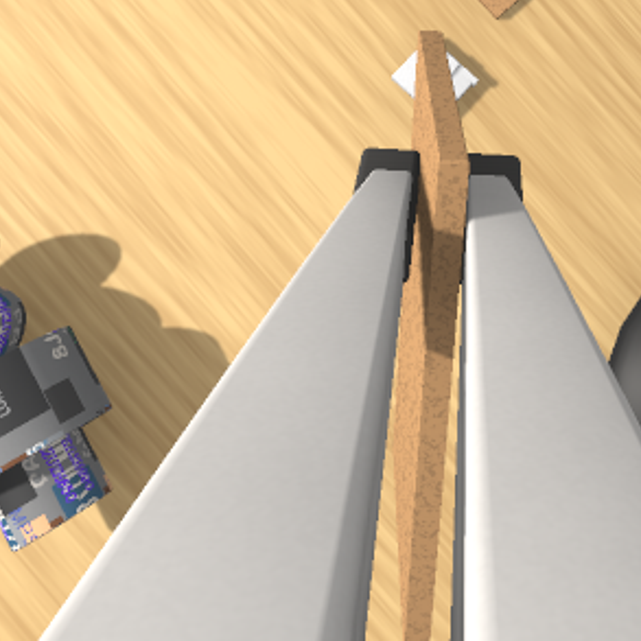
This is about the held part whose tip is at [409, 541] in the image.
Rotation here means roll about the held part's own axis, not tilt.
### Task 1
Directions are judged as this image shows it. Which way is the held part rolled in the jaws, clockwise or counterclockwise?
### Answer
counterclockwise

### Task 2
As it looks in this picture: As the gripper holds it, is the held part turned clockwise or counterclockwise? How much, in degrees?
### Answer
counterclockwise, 6.5 degrees

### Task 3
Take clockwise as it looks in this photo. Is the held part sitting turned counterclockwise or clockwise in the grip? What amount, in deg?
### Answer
counterclockwise, 6.5 degrees

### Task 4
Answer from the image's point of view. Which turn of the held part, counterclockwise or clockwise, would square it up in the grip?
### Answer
clockwise
